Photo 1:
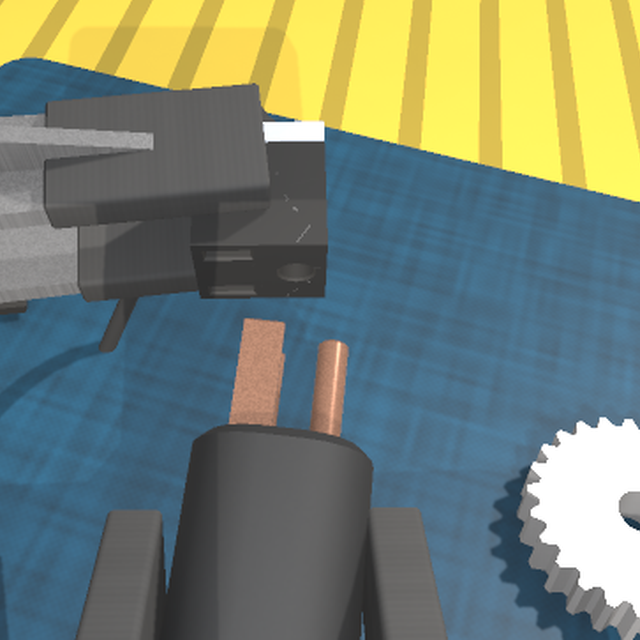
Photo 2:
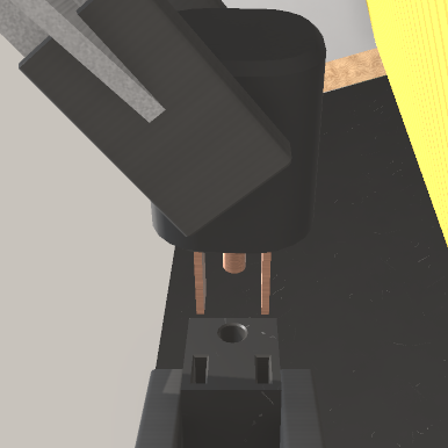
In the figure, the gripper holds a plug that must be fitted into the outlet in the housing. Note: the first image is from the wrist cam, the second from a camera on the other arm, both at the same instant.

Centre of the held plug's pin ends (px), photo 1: [297, 340]
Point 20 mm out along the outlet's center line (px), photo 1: [260, 387]
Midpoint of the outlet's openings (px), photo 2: [232, 351]
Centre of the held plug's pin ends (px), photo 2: [233, 286]
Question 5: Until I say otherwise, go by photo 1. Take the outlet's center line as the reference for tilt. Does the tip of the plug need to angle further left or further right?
Further left
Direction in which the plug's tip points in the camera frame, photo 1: [0.11, -0.86, 0.50]
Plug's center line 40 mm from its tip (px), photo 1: [265, 604]
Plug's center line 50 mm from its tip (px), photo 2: [232, 61]
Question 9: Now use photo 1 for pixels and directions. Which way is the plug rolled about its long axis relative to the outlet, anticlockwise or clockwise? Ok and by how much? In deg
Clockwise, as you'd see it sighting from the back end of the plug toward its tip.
Clockwise, 1°
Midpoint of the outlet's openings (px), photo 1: [260, 273]
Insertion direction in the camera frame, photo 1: [-0.01, -0.87, 0.50]
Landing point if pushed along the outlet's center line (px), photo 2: [234, 332]
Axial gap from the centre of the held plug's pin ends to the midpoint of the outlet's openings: 11.9 mm
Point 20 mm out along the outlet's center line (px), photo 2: [231, 270]
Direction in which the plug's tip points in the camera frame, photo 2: [0.00, 0.84, 0.54]
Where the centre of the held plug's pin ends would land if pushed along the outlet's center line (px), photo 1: [296, 273]
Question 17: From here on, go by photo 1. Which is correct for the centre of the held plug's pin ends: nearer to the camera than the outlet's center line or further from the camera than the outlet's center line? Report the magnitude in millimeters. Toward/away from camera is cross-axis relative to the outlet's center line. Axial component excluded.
Further, 0.3 mm
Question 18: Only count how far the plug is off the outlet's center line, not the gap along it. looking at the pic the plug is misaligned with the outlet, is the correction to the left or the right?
to the left
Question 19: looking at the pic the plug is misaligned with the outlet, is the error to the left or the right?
to the right
